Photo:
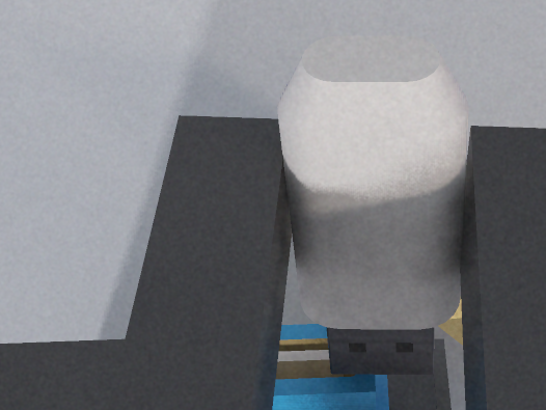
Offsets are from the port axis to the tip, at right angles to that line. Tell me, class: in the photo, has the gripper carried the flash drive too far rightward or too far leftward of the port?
It has carried it too far rightward.
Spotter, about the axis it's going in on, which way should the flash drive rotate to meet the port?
Counterclockwise
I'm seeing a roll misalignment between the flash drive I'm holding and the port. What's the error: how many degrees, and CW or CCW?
4° CW
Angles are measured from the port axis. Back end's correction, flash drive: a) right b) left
a
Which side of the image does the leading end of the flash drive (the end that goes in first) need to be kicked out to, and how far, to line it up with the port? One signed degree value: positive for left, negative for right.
2°
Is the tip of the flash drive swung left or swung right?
It's swung right.
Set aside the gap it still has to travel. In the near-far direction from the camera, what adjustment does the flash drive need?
Move it farther from the camera.
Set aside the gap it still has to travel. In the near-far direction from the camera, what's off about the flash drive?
It's too near the camera.
